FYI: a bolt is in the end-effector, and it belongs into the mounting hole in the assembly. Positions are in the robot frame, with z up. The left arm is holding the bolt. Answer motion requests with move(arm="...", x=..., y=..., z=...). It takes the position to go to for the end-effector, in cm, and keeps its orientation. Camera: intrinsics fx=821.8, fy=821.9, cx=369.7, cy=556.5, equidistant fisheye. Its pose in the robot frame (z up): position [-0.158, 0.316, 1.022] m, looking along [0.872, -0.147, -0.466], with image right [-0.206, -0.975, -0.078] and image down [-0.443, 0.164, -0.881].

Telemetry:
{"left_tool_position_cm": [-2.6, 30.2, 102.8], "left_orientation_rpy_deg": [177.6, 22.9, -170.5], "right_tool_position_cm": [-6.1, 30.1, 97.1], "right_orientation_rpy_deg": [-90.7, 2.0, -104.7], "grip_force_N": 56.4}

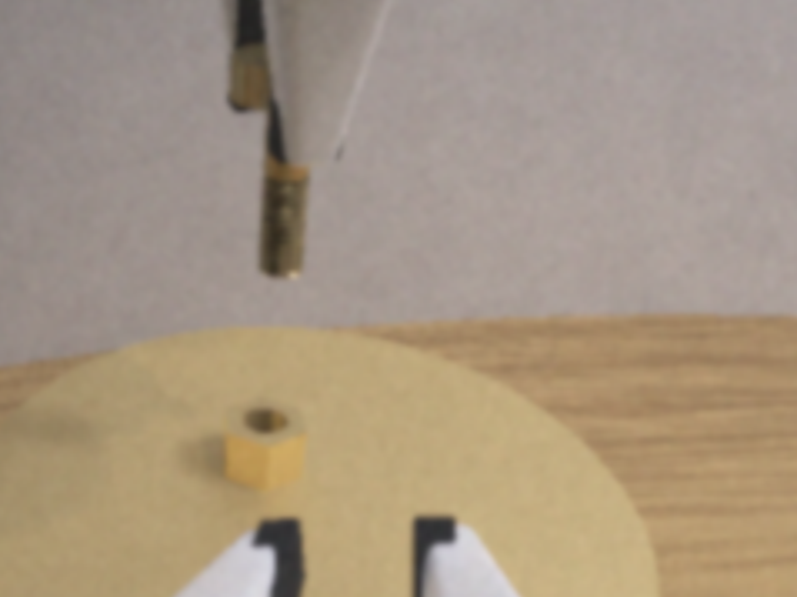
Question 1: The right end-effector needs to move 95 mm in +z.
move(arm="right", x=-6.1, y=30.1, z=106.6)

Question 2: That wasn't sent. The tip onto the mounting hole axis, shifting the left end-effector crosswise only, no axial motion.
move(arm="left", x=-2.7, y=30.2, z=102.8)
